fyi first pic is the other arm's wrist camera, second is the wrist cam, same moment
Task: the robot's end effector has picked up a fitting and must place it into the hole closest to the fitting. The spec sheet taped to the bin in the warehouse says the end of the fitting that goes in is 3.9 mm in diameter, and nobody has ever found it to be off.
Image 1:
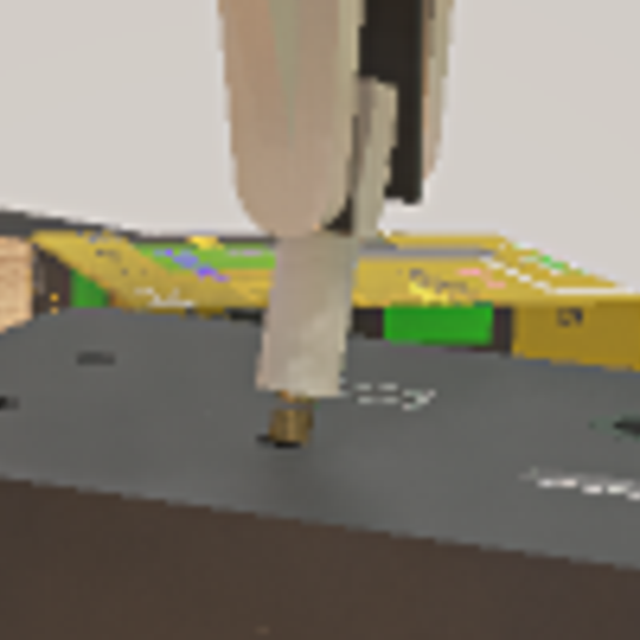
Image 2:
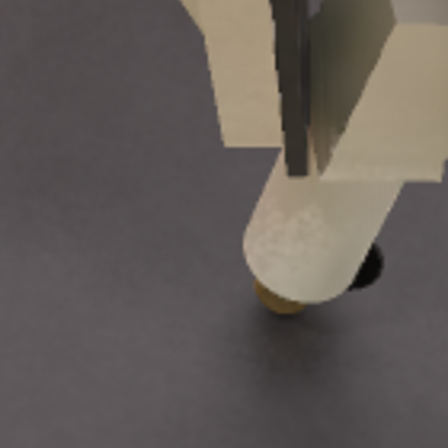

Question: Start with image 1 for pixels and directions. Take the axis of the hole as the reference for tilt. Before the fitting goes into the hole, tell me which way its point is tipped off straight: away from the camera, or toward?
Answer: Toward
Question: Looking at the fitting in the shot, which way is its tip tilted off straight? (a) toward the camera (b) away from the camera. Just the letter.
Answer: a
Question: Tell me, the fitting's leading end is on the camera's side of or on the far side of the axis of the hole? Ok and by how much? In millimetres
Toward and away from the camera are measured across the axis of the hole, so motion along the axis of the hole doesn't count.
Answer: 5.7 mm to the camera's side
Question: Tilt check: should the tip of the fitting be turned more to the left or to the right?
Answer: right
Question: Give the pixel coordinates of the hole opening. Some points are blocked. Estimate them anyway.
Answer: (281, 440)
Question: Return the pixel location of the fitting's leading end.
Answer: (289, 440)
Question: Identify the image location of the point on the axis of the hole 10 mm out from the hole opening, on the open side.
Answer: (287, 336)
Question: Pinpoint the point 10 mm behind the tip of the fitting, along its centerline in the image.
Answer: (305, 332)
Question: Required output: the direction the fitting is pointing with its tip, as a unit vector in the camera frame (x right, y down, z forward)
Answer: [-0.15, 0.98, 0.14]
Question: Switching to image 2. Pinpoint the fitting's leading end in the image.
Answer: (282, 289)
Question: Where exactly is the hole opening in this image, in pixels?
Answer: (348, 260)
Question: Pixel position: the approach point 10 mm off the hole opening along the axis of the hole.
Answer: (362, 173)
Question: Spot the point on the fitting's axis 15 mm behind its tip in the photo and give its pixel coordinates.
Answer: (346, 157)
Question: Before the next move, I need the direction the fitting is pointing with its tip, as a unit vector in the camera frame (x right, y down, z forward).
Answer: [-0.29, 0.61, 0.74]
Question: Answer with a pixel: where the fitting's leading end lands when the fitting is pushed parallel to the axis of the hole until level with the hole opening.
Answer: (281, 301)
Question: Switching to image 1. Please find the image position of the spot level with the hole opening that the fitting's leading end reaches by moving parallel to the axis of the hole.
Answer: (288, 455)
